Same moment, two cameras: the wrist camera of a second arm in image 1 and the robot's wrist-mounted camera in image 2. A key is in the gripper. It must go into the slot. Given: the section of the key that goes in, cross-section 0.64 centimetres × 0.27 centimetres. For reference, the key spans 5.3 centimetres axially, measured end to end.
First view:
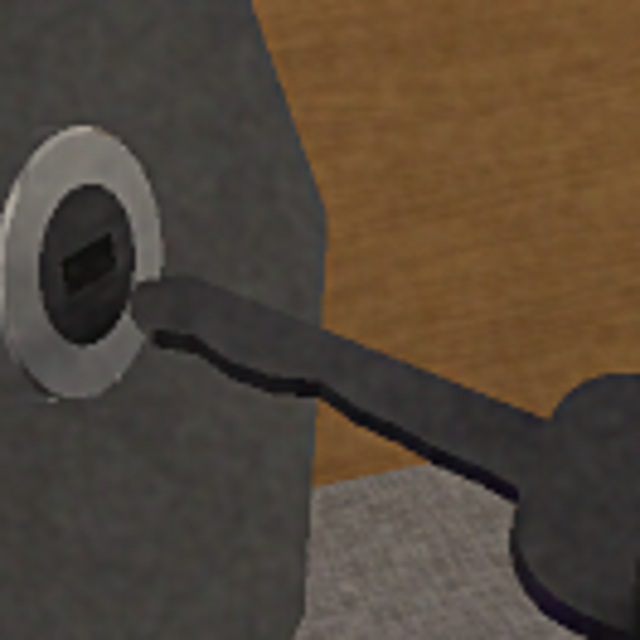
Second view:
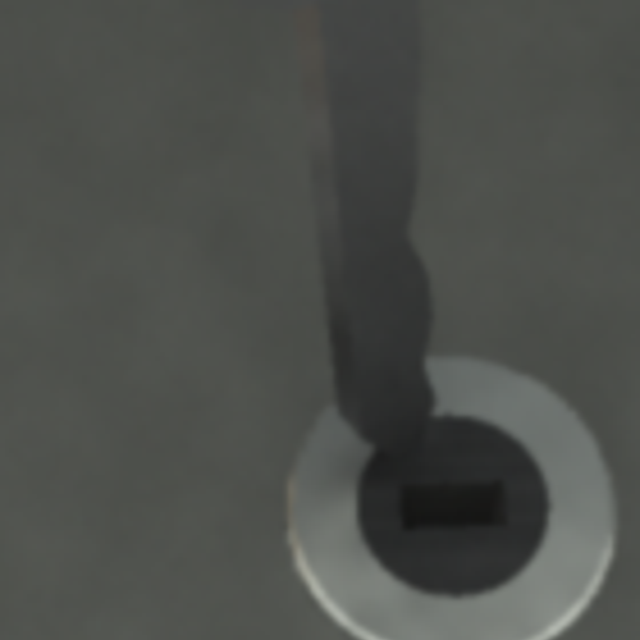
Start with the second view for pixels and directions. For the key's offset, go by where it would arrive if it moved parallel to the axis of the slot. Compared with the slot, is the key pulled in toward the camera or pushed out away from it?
Pushed out
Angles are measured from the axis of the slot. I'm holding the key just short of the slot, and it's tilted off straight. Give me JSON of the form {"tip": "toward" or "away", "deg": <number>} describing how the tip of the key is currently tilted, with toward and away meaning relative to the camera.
{"tip": "toward", "deg": 20}
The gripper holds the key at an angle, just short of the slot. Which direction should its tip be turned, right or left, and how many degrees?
Left, 8 degrees
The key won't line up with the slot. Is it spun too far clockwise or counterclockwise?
It's spun 30° too far counterclockwise.
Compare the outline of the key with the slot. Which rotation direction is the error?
Counterclockwise
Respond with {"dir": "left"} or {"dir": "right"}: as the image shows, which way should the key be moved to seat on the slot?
{"dir": "right"}
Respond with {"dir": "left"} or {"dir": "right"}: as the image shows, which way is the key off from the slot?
{"dir": "left"}
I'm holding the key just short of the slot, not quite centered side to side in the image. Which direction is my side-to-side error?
Leftward.
